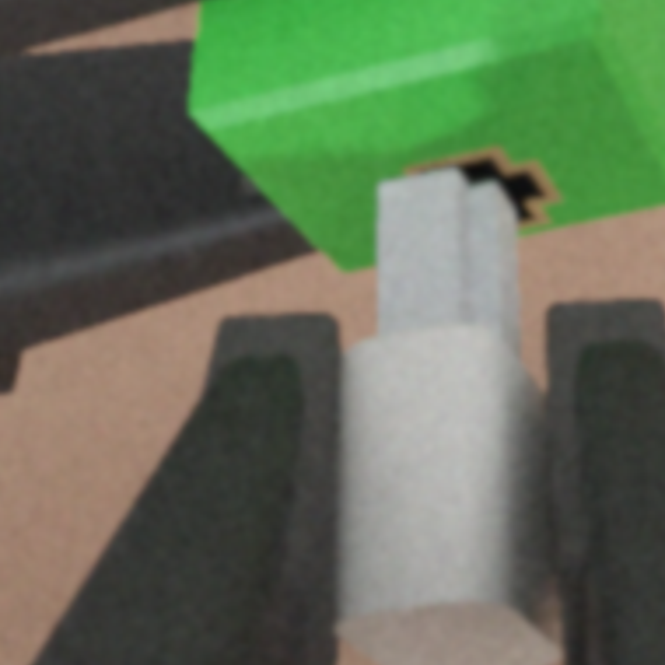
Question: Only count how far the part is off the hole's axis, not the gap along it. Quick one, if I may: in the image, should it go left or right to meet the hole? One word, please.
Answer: right
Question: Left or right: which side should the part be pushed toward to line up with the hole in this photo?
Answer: right
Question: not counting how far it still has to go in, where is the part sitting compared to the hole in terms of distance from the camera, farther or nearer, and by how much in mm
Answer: nearer, 7.6 mm
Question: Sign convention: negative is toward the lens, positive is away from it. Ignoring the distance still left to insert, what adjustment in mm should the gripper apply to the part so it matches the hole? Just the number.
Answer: 7.6
